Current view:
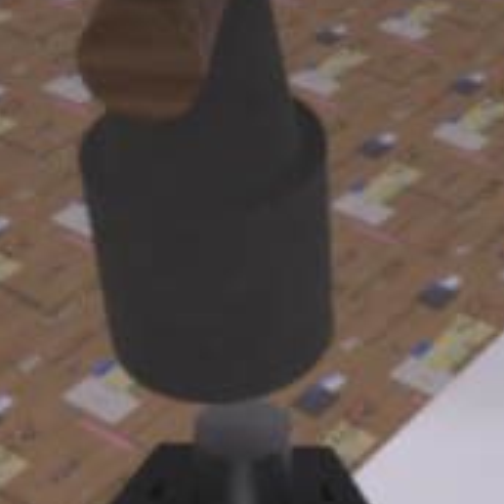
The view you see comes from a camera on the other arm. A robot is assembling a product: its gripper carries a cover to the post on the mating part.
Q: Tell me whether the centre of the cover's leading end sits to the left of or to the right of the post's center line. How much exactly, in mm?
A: Left, 1.9 mm
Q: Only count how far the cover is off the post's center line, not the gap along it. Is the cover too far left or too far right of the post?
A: left
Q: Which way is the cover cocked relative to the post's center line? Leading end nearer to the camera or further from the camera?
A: Further
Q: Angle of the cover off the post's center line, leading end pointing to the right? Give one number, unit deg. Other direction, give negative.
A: +4
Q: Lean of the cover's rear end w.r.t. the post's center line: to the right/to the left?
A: Left
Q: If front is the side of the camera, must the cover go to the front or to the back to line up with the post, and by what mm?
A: To the front, 3.7 mm.
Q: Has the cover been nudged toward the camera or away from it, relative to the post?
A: Away from it
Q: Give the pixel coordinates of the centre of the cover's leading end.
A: [222, 329]
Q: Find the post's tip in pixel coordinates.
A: [243, 427]
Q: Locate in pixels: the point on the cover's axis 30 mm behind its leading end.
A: [192, 51]
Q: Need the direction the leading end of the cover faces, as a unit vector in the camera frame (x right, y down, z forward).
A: [0.04, 0.71, 0.70]
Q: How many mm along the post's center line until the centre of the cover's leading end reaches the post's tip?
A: 9.4 mm
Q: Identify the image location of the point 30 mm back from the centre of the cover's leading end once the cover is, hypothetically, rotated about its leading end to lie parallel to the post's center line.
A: [218, 36]
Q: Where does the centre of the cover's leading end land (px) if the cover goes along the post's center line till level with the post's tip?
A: [223, 404]
